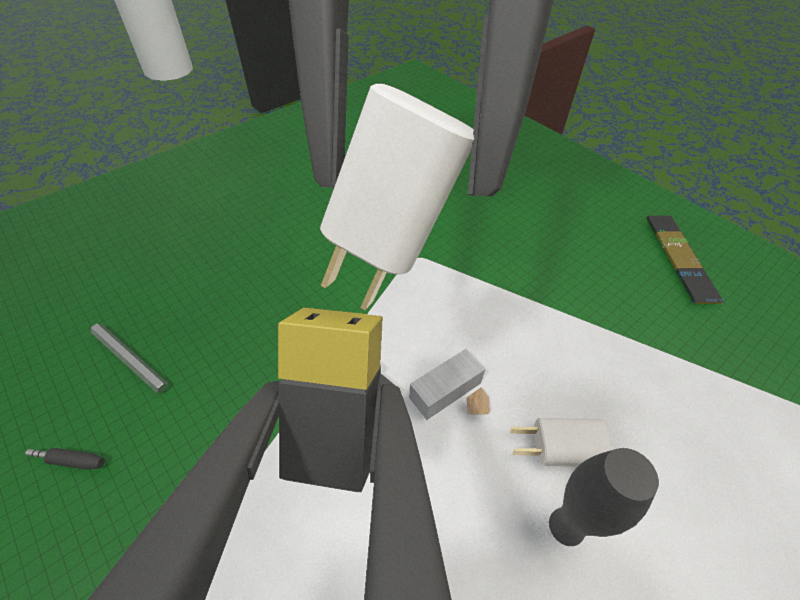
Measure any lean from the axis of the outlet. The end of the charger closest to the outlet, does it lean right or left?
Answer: It leans left.
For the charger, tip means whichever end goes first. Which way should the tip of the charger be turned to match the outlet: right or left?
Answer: Right
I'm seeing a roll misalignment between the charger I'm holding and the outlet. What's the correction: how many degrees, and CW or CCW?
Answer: 4° CCW
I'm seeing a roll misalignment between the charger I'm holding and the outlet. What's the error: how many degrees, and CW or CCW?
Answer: 4° CW
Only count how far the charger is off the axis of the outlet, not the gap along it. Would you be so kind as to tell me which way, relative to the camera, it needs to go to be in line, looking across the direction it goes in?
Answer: Away from the camera
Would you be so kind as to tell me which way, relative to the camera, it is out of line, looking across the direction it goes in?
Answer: Toward the camera
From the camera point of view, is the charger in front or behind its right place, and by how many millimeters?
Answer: In front, 2.8 mm
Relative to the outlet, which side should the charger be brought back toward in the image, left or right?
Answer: Left
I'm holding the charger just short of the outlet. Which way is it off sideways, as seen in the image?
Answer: Right.
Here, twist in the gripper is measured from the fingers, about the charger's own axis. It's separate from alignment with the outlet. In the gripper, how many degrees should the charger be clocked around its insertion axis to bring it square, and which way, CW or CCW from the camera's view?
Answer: 6° CW
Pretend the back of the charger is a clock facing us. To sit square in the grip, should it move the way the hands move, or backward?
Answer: It should move the way the hands move, 6°.
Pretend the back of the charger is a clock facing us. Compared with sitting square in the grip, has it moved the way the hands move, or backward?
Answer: It has moved backward, 6°.
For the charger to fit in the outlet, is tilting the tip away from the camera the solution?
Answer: No
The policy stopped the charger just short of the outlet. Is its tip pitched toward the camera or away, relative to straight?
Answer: Its tip is pitched away from the camera.
